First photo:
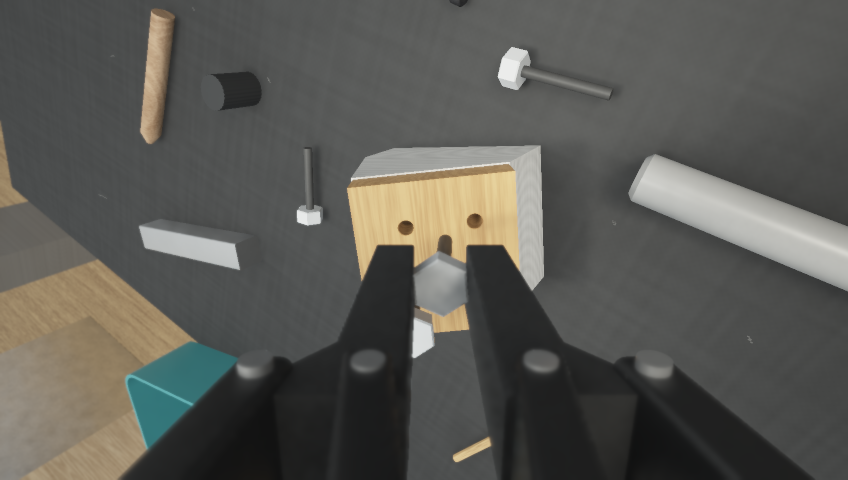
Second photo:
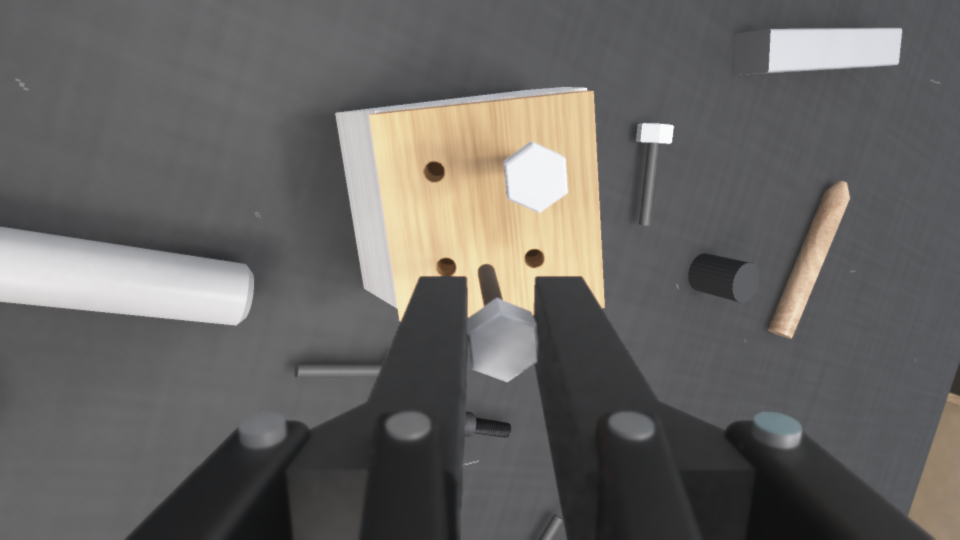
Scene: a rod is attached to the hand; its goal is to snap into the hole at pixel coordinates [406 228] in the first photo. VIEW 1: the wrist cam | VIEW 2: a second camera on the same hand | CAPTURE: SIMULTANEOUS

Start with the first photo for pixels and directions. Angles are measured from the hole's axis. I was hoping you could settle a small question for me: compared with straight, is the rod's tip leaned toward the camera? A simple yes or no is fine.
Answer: No
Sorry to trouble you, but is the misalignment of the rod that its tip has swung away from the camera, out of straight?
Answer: Yes
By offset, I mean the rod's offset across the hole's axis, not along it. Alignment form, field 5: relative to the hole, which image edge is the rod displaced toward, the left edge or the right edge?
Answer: Right edge
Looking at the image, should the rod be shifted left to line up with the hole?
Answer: Yes
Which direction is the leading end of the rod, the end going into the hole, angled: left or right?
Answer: right
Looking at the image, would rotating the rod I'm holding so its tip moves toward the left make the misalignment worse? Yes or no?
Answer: No
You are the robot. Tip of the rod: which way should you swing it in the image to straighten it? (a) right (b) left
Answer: b
